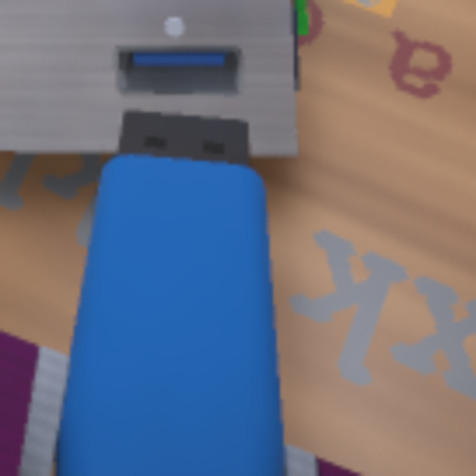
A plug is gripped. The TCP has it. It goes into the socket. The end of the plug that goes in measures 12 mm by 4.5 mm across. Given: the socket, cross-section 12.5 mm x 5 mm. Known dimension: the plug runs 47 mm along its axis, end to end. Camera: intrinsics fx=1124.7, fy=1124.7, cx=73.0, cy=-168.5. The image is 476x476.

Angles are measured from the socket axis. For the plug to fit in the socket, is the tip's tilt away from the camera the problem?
Yes
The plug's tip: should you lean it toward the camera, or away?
toward
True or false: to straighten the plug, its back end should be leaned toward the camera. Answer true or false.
false
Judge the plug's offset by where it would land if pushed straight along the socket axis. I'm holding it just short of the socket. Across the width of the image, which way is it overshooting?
To the right.
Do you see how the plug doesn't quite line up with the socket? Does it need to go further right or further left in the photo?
It needs to go further left.
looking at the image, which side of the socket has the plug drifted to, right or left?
right
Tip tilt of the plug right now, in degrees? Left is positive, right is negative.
+2.5°
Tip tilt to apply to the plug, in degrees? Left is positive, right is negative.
-2.5°
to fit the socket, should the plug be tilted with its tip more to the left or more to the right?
right
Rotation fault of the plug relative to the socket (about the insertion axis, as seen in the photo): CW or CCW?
CW
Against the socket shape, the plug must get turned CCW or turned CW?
CCW
